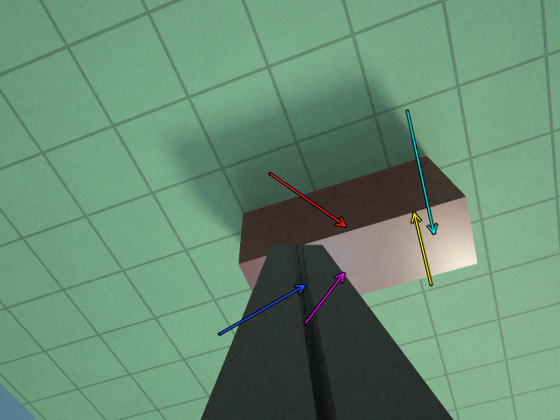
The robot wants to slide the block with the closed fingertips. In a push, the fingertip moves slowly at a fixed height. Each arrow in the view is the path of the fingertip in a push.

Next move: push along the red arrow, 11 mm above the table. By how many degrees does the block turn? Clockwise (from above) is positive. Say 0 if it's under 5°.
-12
